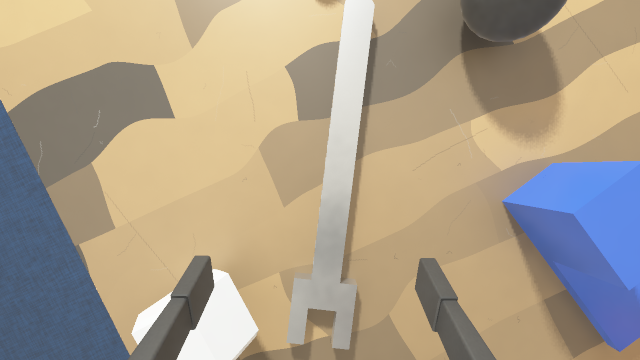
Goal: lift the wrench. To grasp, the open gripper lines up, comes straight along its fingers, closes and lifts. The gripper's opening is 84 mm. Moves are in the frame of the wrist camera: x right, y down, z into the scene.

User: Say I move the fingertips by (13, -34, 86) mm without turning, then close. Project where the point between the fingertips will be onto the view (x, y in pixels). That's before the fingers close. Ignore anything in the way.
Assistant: (336, 185)

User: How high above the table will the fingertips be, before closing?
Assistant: 9 mm

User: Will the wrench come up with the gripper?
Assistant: Yes.
